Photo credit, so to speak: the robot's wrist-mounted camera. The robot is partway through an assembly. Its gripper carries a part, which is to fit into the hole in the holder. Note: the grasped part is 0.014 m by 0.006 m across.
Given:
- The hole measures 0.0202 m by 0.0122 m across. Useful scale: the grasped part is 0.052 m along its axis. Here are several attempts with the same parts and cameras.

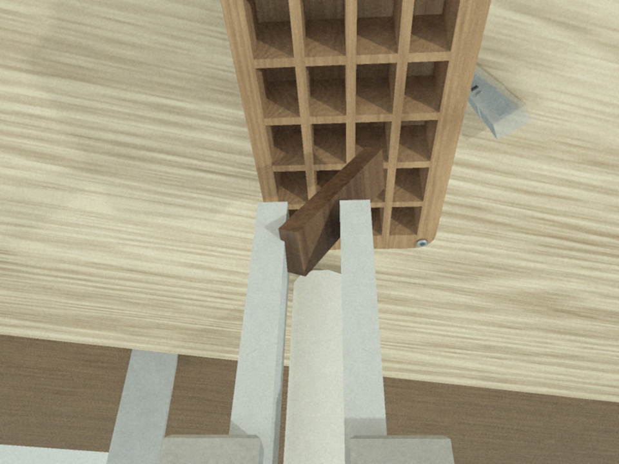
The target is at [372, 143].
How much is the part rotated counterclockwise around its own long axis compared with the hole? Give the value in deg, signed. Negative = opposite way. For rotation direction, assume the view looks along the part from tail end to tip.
10.5
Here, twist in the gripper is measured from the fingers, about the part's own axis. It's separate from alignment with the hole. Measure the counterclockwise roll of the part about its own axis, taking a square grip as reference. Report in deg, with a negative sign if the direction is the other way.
5.6
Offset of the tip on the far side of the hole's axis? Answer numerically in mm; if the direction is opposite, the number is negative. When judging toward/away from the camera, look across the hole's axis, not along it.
-3.6
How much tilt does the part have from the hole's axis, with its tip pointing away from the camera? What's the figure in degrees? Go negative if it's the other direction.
21.6
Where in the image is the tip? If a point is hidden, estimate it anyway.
[375, 167]
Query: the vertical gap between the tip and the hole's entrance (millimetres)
14.7

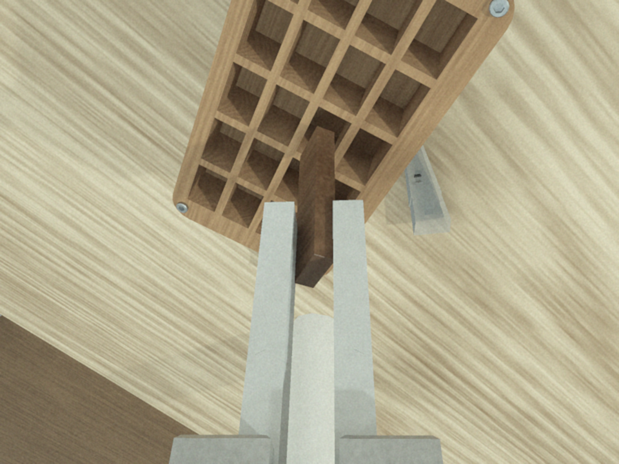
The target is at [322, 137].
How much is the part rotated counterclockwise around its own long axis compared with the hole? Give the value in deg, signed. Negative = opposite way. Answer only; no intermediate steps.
-1.2
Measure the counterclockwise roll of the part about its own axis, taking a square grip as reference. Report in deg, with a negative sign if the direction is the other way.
-26.9
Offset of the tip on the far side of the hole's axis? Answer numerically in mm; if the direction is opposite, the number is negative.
-1.5
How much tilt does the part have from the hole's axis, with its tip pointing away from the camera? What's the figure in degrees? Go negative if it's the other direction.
-2.4
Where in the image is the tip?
[316, 144]
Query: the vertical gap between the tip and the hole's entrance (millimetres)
7.0

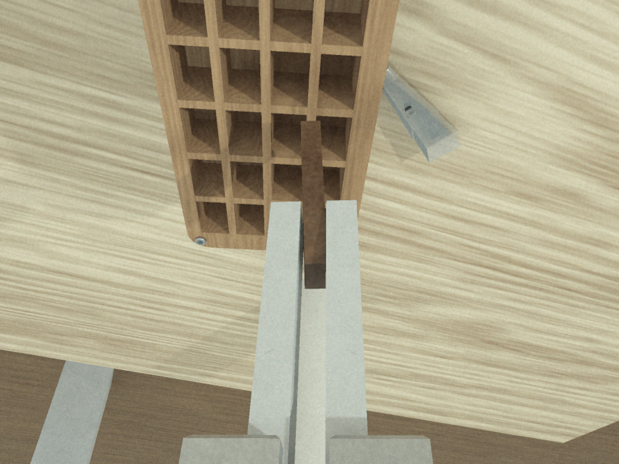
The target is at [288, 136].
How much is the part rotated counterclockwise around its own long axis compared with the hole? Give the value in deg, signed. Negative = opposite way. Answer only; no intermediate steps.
2.5
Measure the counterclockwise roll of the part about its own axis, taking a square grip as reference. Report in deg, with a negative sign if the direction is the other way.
-4.0
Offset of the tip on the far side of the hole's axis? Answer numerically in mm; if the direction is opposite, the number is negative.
-10.2
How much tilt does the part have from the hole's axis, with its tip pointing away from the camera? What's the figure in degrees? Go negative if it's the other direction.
-4.2
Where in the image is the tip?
[310, 136]
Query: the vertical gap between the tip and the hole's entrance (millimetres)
10.9
